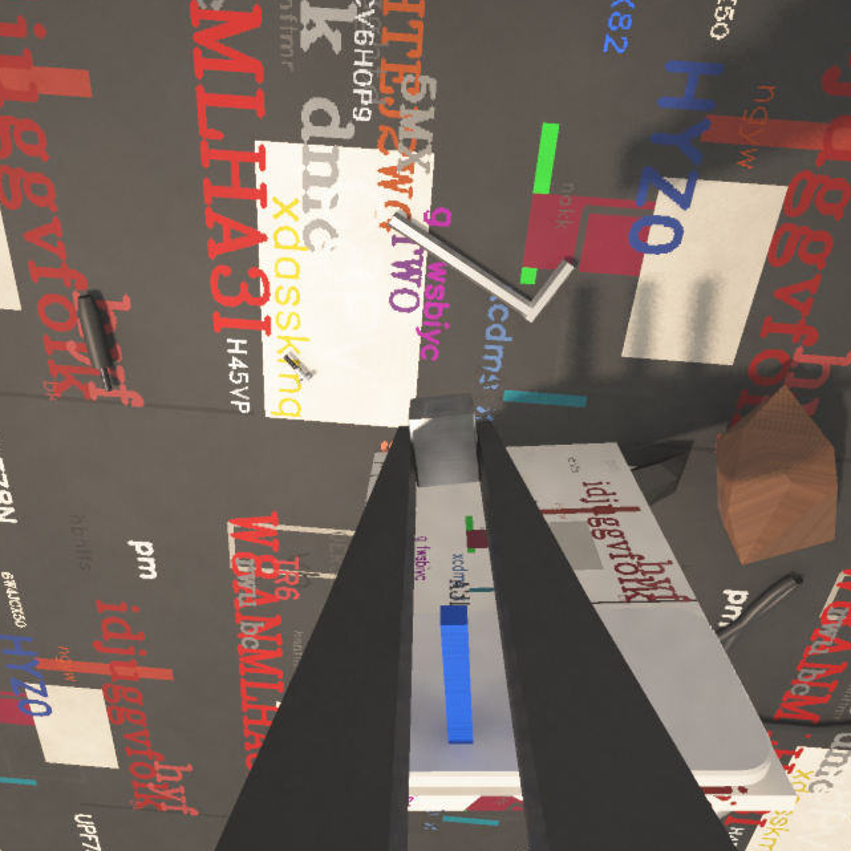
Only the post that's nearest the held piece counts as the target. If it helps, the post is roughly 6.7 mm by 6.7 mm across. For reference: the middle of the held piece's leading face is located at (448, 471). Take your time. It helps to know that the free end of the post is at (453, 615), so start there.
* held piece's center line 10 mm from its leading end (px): (443, 430)
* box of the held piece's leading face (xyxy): [417, 455, 481, 488]
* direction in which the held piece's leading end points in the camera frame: [0.13, 0.93, 0.33]
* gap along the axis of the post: 40 mm
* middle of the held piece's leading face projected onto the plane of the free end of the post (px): (455, 606)
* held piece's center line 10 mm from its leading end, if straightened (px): (446, 432)
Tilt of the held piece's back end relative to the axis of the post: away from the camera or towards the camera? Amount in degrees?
6° away
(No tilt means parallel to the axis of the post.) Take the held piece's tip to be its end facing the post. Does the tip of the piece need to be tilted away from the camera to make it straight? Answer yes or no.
yes
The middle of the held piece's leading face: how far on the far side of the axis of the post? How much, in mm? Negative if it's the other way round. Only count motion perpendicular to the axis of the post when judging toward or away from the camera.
3
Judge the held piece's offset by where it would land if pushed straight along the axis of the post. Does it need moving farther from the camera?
No.
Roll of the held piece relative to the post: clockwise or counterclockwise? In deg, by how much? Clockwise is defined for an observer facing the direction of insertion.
1° counterclockwise
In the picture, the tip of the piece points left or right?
right
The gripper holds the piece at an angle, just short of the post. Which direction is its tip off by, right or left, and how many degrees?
Right, 3 degrees
